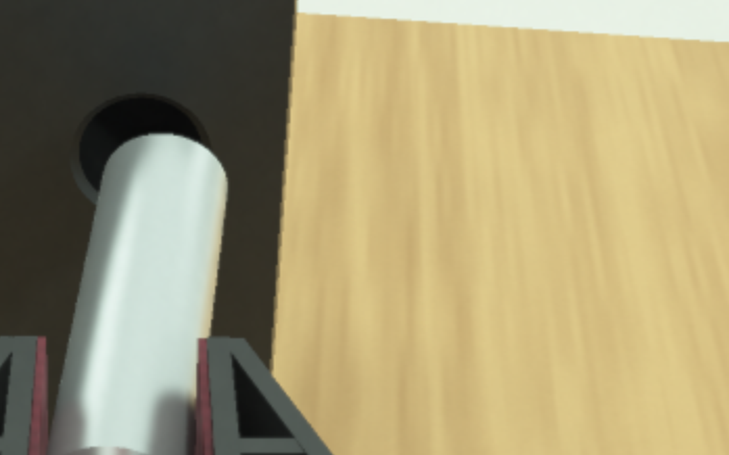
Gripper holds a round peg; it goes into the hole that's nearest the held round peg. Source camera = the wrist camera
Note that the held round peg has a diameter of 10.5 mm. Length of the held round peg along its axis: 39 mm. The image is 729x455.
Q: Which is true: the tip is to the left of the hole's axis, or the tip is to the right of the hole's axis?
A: Right

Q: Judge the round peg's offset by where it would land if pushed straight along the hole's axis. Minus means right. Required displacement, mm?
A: 2.2 mm

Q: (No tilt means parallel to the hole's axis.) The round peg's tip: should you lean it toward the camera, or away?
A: away

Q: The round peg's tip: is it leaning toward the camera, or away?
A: toward

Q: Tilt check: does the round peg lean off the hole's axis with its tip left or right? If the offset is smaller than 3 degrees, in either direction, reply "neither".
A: Right

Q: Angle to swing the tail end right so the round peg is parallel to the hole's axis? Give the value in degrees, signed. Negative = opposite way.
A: 6.8

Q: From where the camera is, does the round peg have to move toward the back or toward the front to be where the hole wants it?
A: back

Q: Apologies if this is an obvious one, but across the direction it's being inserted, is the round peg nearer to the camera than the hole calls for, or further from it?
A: nearer

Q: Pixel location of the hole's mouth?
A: (141, 157)

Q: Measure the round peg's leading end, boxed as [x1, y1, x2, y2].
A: [120, 137, 213, 212]

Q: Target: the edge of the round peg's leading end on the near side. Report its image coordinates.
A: (165, 137)

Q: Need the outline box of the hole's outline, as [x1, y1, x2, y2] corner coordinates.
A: [79, 101, 202, 211]

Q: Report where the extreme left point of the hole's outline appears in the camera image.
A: (78, 158)

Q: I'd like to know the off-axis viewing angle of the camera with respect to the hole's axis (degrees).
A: 27.8

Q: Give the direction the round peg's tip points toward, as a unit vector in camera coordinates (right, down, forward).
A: [0.09, -0.65, 0.75]

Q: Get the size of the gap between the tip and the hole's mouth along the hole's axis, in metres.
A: 0.0089

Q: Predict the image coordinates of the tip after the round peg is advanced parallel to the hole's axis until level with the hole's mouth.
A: (165, 127)

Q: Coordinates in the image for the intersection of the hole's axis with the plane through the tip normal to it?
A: (141, 206)

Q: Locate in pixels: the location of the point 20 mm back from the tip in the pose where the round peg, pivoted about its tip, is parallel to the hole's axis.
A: (171, 300)
